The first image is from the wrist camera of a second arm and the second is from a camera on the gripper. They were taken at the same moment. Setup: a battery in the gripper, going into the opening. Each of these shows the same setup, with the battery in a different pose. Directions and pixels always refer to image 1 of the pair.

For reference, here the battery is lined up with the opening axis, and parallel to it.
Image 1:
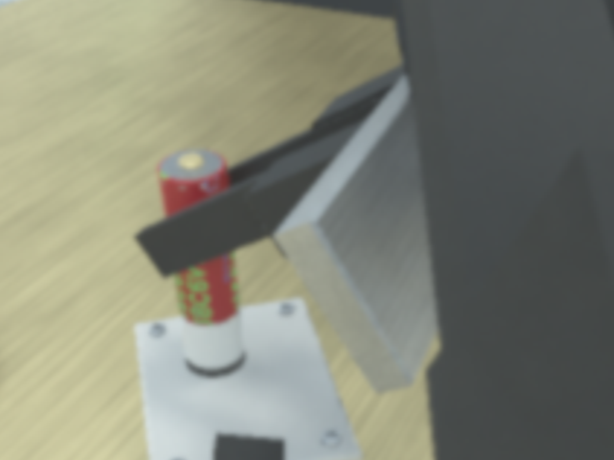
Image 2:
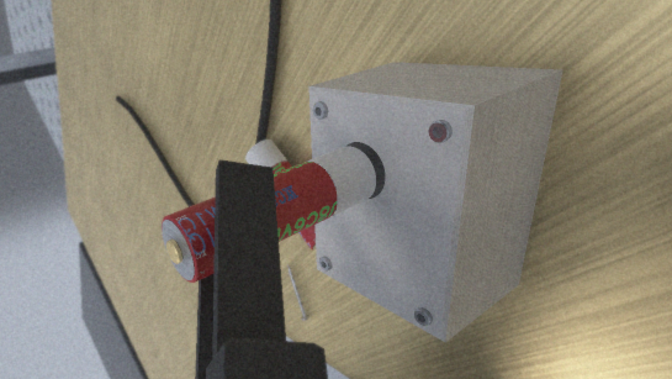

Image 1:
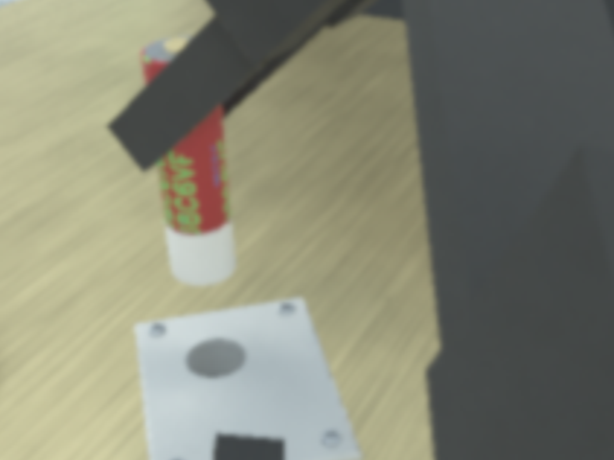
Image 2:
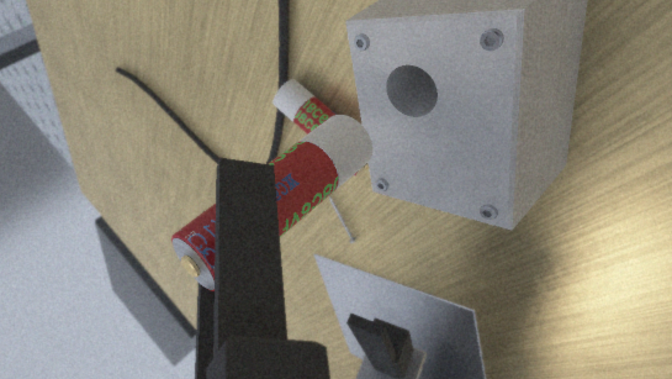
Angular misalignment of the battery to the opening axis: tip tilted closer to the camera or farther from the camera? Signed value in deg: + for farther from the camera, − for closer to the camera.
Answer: 0
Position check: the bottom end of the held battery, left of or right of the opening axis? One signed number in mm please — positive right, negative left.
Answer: -0.2
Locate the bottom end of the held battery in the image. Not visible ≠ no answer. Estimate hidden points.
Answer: (204, 267)
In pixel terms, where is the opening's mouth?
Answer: (215, 357)
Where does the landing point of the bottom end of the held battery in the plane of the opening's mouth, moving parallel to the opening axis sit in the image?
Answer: (215, 357)
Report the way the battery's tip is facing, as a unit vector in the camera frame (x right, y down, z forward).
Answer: [0.02, 0.79, 0.61]

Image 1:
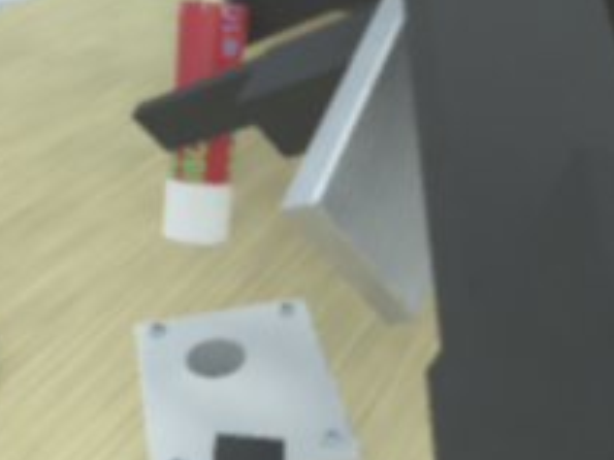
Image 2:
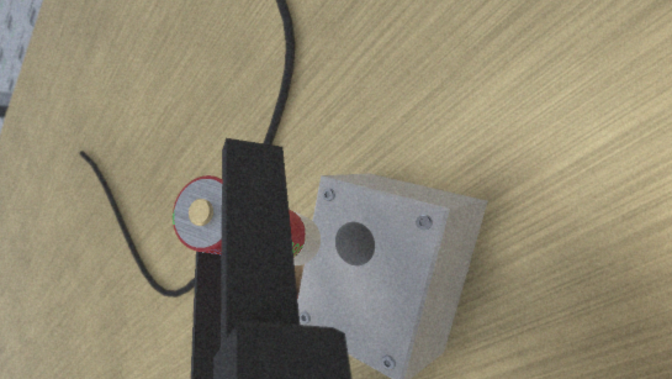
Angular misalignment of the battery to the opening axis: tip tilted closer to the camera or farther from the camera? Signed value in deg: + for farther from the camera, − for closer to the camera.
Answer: -19
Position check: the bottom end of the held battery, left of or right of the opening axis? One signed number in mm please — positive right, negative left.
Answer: -1.2
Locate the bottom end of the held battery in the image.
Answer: (195, 237)
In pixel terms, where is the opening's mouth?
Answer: (215, 357)
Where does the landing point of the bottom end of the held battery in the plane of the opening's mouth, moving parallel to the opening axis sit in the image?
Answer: (209, 344)
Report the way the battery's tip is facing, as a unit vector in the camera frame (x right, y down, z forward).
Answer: [-0.12, 0.95, 0.30]

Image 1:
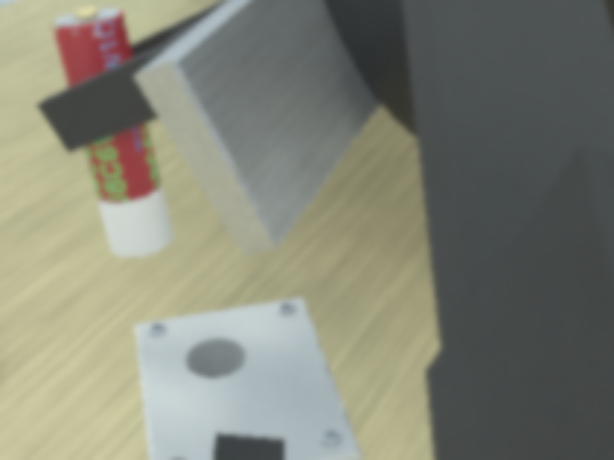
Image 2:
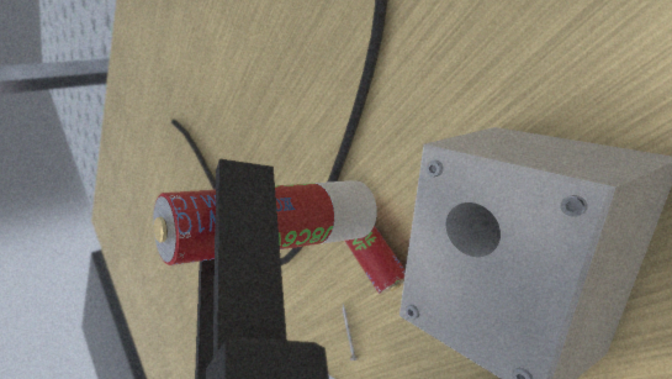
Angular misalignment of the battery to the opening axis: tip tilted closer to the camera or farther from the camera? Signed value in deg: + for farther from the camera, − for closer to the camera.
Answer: -8
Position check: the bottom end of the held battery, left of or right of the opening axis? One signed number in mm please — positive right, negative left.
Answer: -12.9
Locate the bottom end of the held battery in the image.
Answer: (142, 243)
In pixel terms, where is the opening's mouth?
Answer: (215, 357)
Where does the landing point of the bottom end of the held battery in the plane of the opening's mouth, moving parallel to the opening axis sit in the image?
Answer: (160, 343)
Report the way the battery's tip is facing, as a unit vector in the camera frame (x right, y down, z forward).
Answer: [0.12, 0.85, 0.51]
